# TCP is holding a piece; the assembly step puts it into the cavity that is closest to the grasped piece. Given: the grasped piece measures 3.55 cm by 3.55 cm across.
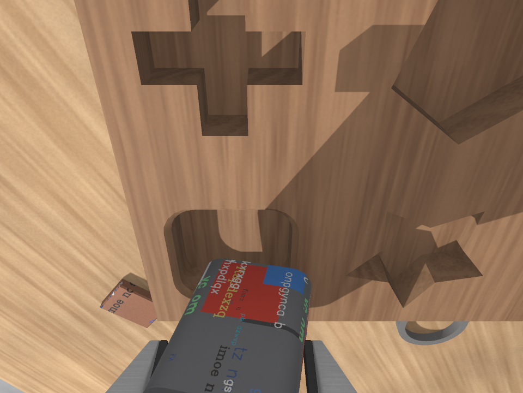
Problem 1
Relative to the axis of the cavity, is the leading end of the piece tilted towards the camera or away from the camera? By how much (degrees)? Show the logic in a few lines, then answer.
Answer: If it were straight, the piece would be seen about 51° from end-on
It's seen about 48° from end-on
Its rear end leans 51 - 48 = 3° towards the camera, so its leading end points away from the camera
Answer: away, 3°

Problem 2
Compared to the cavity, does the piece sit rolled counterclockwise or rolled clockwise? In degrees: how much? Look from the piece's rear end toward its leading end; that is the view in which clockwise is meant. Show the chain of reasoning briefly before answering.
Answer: Across its leading end, its midline runs from [208, 294] to [309, 310]
Matched to the cavity, that would run from [208, 294] to [309, 310]
So it's rolled about 0°
Answer: 0°

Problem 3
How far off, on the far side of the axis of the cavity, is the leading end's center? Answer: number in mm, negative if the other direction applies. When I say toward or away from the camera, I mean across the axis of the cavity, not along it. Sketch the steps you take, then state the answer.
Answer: Leading end at [257, 302], cavity at [233, 259]
Gap along the axis ≈ 5.7 mm
Pushed straight in, it lands at [257, 289]
Its miss has a component of 29.0 px away from the camera
Scale that way ≈ 2.0 px/mm
Offset = 29.0 / 2.0 = 14.5 mm
Answer: 14.5

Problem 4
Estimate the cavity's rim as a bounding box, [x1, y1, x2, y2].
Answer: [166, 213, 294, 298]

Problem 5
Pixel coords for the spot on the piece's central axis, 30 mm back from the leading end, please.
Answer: [234, 381]

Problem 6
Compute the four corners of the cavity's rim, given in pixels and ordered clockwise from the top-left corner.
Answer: [166, 213], [294, 213], [288, 298], [182, 298]

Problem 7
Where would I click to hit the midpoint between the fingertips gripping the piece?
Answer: [236, 344]

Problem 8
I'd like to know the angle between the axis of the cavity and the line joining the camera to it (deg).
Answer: 45°

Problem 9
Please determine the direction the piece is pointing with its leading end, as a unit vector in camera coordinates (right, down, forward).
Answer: [0.21, -0.50, 0.84]

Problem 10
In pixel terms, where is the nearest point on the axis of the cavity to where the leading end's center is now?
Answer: [231, 272]

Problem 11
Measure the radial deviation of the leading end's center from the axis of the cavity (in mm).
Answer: 17.1 mm
